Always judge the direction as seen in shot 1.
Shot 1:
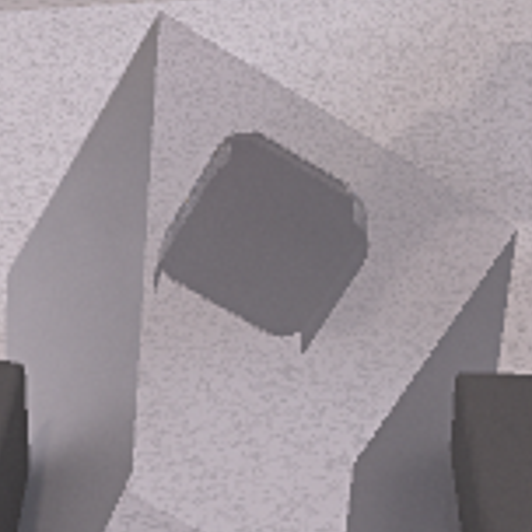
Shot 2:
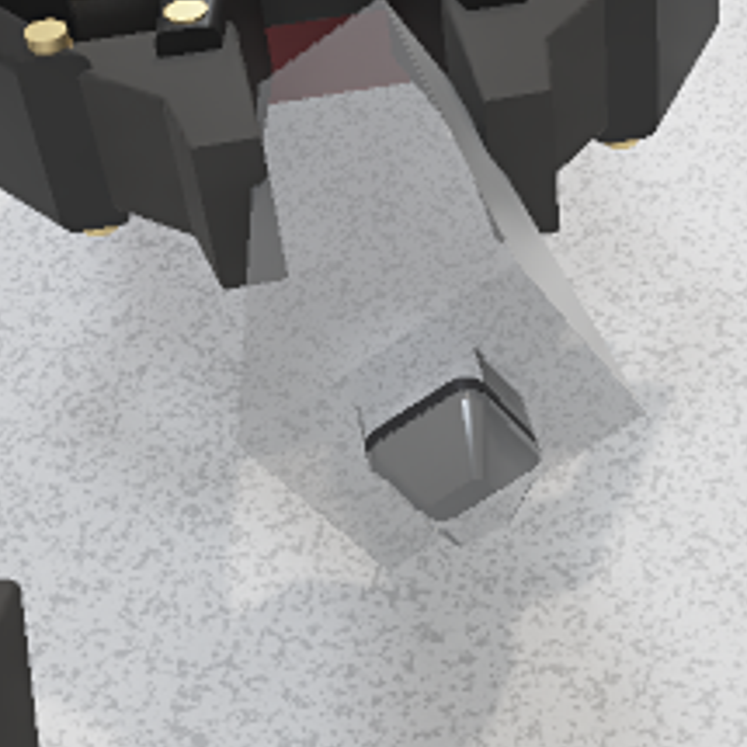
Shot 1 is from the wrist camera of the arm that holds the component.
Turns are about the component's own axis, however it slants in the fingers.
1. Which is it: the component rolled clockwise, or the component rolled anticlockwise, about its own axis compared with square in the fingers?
Clockwise

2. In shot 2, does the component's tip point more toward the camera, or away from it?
Toward
